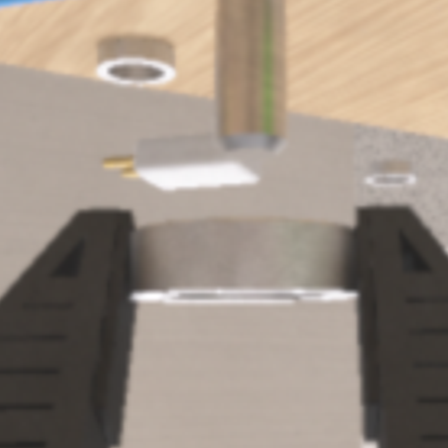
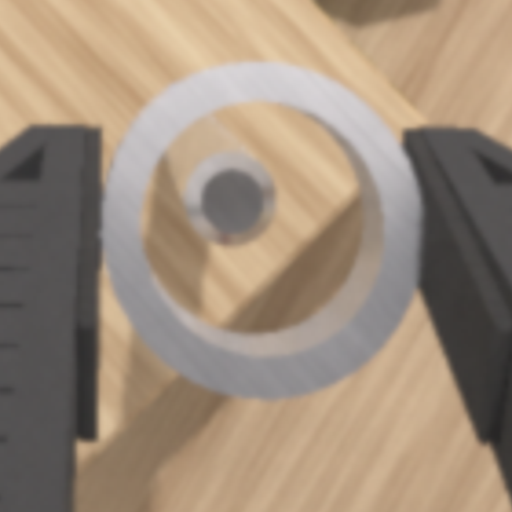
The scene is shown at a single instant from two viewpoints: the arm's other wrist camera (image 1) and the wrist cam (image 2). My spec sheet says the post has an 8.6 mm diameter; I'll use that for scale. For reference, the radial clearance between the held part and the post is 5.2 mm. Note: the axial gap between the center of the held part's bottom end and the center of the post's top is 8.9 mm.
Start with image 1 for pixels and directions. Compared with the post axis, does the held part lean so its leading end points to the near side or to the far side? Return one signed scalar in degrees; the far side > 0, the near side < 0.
-3

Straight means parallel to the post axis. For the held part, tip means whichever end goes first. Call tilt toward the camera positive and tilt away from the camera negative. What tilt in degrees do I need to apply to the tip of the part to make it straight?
-3°

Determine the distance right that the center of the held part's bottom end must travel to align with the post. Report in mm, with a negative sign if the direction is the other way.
0.6

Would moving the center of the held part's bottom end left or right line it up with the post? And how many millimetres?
right, 0.6 mm
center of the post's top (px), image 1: [250, 154]
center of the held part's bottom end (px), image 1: [245, 231]
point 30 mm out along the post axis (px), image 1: [249, 426]
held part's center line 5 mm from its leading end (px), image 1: [244, 275]
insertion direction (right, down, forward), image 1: [-0.02, -0.96, 0.30]
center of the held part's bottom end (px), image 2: [250, 214]
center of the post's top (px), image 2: [232, 201]
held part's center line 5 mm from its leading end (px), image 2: [258, 222]
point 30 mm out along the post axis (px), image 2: [281, 279]
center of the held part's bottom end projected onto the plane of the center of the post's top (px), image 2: [238, 197]
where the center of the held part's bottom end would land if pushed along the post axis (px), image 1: [245, 155]

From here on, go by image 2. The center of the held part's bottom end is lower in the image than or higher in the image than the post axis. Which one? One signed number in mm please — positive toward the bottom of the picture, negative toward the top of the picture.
-0.4
